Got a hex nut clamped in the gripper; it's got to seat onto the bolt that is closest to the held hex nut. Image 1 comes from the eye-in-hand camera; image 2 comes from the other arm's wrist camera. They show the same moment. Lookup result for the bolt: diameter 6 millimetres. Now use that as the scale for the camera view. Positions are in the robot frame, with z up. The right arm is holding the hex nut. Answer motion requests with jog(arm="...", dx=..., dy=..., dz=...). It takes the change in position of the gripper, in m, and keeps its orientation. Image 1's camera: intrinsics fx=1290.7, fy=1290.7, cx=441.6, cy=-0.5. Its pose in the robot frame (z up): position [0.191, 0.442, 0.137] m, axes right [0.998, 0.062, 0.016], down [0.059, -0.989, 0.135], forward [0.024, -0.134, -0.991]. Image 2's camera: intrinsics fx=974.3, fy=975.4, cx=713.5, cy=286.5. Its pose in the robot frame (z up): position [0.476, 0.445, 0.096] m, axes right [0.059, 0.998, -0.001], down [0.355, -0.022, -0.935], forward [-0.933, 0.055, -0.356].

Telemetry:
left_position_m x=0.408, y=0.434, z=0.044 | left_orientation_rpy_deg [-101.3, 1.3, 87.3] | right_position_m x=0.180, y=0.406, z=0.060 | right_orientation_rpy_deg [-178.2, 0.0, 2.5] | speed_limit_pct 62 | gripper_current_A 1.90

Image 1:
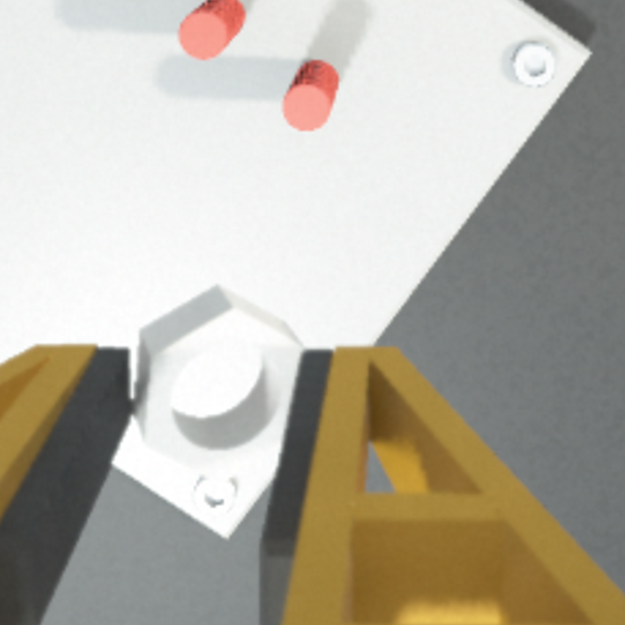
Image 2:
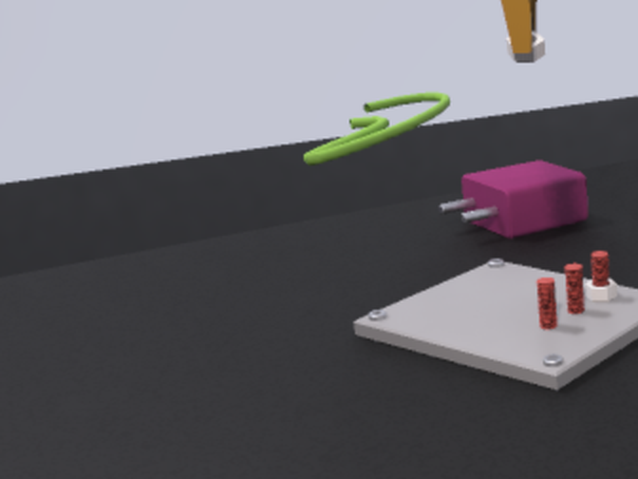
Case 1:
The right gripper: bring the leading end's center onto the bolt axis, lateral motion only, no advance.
jog(arm="right", dx=0.000, dy=0.001, dz=0.000)
